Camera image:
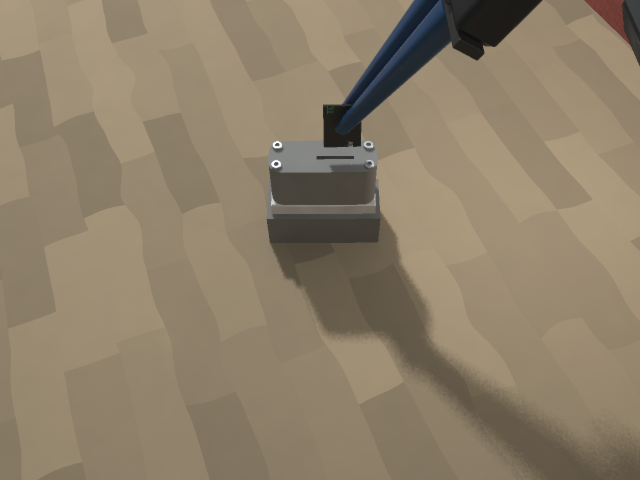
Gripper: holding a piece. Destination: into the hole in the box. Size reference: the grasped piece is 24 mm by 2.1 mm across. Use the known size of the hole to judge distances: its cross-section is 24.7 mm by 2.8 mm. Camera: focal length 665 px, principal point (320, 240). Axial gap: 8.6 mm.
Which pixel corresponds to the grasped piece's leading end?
(342, 146)
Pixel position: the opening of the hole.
(335, 157)
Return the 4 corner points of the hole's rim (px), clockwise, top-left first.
(316, 156), (354, 155), (354, 159), (316, 159)
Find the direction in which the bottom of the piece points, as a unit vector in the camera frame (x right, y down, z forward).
[0.02, 0.69, 0.72]
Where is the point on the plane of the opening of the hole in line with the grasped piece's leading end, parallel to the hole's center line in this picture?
(342, 155)
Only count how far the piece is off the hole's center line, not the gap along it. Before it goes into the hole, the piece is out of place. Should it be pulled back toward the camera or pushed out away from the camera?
Pulled back
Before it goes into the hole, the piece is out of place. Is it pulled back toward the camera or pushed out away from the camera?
Pushed out
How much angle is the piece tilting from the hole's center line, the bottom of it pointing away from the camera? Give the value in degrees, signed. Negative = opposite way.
-9
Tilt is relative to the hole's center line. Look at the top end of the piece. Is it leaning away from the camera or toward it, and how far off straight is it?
Away from the camera, 9 degrees
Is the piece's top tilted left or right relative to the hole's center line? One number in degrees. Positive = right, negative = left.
0
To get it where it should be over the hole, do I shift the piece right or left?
left
